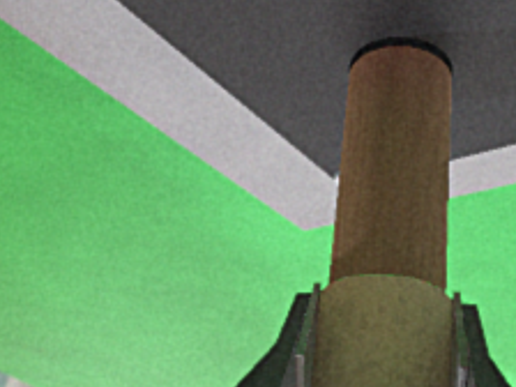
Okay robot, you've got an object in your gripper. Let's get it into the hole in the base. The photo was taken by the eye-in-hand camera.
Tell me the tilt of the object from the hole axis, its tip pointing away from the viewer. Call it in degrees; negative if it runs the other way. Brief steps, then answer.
Tip at [400, 72]
50 mm back along its center line: [384, 326]
If it were straight, that would be at [384, 326]
The difference has a component of 0.0 px away from the viewer
At about 2.09 px/mm, that's 0.0 / 2.09 = 0.0 mm
Its back end leans asin(0.0 / 50) = 0° that way
=> 0
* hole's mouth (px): [400, 71]
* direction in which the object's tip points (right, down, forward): [0.09, -0.90, 0.44]
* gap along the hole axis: 0.2 mm
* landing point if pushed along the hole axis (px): [400, 71]
